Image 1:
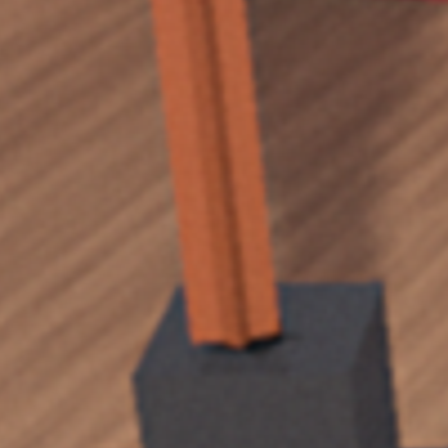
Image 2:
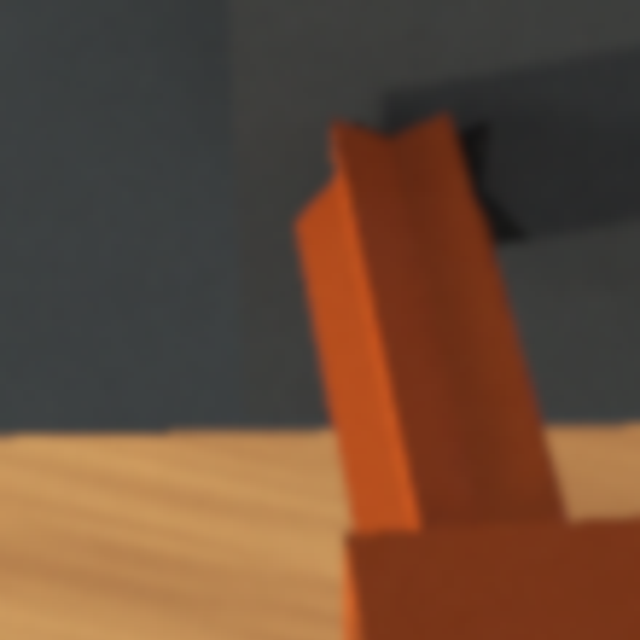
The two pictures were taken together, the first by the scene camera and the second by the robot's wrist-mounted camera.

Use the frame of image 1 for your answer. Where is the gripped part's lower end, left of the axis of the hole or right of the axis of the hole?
left
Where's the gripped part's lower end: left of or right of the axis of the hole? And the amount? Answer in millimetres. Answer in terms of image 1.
3.0 mm left
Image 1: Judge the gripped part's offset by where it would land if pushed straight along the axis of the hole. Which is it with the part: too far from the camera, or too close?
Too close to the camera, 1.7 mm.
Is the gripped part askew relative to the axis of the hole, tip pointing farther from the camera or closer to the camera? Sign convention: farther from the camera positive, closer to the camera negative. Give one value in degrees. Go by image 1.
-4
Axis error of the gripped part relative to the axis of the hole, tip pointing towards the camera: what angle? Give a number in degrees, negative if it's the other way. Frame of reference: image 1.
4
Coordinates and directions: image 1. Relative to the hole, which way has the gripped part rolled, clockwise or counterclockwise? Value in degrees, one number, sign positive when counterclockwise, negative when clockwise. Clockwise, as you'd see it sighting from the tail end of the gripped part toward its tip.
0
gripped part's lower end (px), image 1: [234, 331]
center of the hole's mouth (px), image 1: [254, 338]
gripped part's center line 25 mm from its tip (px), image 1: [216, 177]
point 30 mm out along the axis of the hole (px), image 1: [232, 158]
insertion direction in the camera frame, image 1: [0.05, 0.87, 0.49]
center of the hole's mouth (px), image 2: [421, 207]
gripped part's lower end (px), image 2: [389, 189]
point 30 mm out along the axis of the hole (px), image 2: [439, 414]
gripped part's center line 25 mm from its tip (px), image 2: [429, 357]
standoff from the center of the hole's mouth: 2.3 mm
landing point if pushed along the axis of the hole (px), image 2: [388, 175]
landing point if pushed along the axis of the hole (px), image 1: [235, 345]
